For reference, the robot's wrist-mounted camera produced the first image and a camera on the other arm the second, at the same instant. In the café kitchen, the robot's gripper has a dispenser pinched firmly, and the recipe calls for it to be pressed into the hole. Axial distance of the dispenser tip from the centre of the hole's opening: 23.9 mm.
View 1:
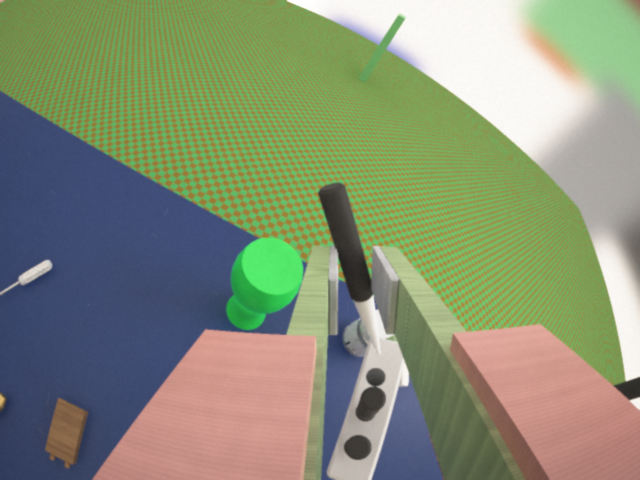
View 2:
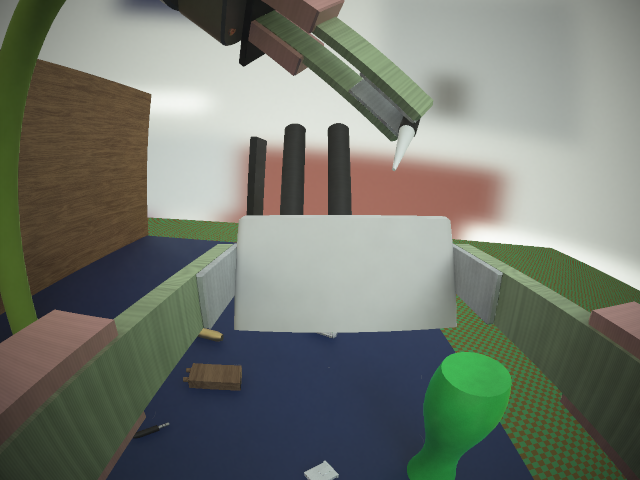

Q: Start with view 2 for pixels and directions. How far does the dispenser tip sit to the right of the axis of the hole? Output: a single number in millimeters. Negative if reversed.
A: 4

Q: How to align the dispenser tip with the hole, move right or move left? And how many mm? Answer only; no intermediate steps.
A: Left, 4 mm
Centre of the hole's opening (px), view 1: (375, 377)
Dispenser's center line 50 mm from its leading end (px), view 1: (349, 251)
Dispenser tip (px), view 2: (393, 169)

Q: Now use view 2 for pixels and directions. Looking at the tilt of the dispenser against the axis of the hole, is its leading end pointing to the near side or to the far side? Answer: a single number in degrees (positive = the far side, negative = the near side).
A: -27.4

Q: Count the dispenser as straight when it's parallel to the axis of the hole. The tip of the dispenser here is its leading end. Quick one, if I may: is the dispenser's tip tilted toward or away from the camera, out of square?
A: Toward
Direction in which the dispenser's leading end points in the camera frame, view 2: [-0.36, 0.75, -0.55]
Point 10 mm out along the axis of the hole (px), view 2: (386, 199)
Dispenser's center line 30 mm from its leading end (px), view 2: (406, 133)
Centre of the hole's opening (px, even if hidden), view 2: (387, 223)
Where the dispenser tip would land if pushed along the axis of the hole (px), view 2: (398, 225)

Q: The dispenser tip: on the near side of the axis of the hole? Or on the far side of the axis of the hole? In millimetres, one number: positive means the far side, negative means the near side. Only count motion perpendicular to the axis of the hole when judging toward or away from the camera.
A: 3

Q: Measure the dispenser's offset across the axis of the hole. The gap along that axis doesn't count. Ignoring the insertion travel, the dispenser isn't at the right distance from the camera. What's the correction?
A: Bring it closer to the camera.
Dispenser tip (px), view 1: (378, 353)
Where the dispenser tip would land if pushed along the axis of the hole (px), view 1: (373, 367)

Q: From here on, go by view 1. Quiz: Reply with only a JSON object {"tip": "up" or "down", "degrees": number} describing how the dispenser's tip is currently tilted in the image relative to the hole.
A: {"tip": "down", "degrees": 27.5}

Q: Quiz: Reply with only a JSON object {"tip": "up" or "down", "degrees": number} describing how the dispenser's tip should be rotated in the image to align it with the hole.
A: {"tip": "up", "degrees": 27.5}
